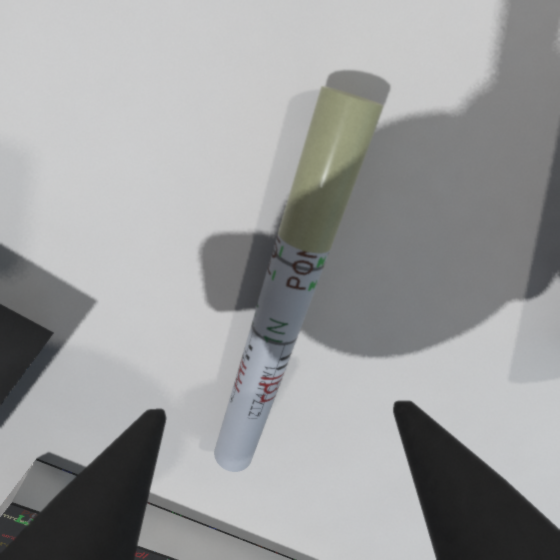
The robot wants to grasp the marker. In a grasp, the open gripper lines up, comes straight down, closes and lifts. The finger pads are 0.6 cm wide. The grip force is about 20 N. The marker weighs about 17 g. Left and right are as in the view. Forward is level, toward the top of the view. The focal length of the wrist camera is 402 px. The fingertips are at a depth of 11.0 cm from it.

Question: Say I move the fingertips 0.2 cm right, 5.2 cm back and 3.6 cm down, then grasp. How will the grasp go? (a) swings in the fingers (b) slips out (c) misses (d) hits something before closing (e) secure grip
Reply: e

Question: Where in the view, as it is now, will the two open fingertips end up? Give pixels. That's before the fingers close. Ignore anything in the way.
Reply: [208, 432] and [358, 427]
